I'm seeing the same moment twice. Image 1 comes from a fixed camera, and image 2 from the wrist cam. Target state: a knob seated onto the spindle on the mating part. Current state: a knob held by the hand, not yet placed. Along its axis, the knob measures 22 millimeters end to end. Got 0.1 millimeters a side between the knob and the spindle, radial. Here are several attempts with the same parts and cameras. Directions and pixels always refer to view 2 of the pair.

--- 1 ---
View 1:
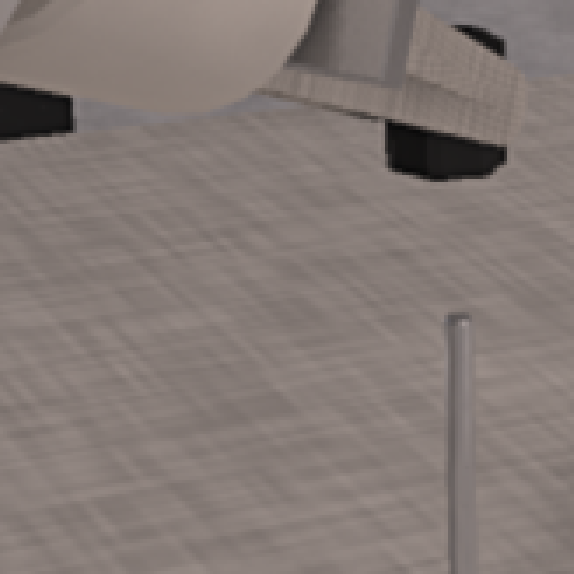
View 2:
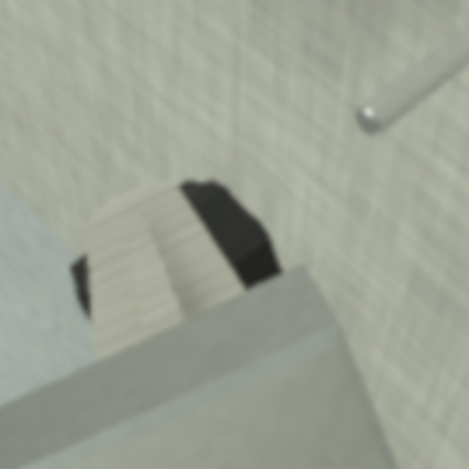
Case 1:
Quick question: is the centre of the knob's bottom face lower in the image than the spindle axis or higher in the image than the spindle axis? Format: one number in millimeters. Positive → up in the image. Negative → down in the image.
-1.7
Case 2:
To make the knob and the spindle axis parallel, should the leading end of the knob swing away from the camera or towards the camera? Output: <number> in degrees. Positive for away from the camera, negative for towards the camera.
-0.8
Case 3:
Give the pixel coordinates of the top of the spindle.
(366,123)

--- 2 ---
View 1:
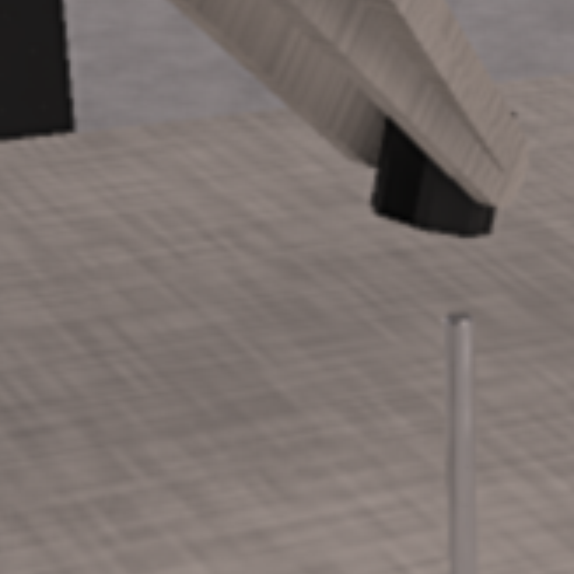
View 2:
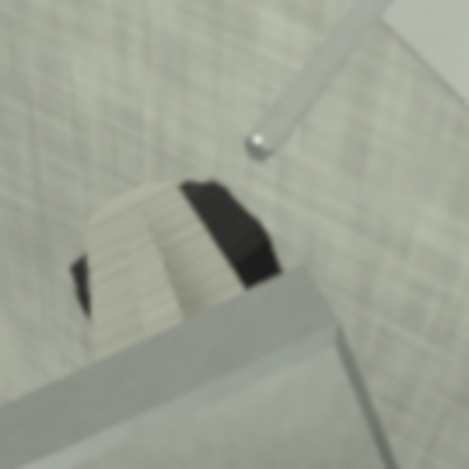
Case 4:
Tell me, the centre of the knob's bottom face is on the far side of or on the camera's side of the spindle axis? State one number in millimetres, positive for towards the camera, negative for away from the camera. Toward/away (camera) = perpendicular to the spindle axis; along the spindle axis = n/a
+8.6
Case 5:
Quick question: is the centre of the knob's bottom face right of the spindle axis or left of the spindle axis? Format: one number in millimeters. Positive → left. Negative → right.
-5.4
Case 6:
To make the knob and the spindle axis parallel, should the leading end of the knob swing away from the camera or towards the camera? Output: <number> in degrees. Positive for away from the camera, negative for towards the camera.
+8.8
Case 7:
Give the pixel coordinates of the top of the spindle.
(256,151)
